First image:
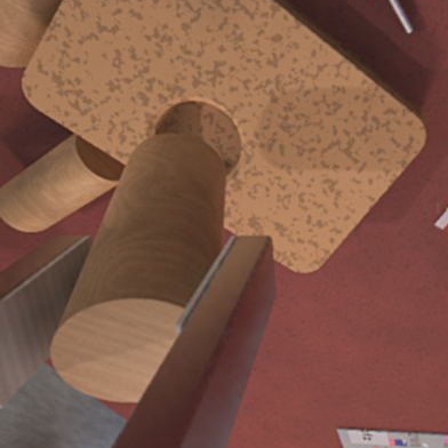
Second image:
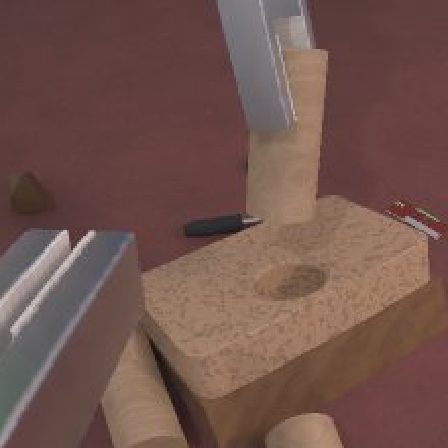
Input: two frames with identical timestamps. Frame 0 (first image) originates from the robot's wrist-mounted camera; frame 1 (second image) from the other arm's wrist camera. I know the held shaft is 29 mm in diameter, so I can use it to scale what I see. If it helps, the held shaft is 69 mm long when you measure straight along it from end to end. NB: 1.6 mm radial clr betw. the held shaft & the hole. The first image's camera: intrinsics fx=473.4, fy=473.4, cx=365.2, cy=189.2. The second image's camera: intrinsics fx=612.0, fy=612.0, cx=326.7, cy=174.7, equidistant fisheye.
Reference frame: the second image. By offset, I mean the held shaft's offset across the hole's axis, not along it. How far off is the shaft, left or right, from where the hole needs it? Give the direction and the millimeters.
1.7 mm right
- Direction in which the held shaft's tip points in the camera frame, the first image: [-0.22, -0.52, 0.82]
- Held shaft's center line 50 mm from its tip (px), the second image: [288, 94]
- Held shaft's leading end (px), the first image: [177, 175]
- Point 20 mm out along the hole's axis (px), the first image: [179, 161]
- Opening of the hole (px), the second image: [289, 278]
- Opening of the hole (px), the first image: [196, 144]
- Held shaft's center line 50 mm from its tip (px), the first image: [152, 286]

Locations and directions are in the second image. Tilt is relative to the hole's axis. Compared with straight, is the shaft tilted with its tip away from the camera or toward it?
It's tilted with its tip toward the camera.
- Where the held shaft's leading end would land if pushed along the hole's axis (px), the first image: [205, 146]

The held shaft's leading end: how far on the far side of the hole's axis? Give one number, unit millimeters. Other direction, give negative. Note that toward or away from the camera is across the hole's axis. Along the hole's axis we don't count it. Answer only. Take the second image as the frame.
2.5

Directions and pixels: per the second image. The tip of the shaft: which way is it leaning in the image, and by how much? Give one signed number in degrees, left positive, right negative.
13.4°

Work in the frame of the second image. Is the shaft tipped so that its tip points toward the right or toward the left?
Its tip points toward the left.
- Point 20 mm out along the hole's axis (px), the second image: [281, 238]
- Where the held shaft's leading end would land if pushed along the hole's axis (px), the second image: [292, 274]
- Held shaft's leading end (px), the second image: [280, 211]

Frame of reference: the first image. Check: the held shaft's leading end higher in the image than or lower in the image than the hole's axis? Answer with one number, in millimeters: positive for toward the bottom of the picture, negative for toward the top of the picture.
0.5
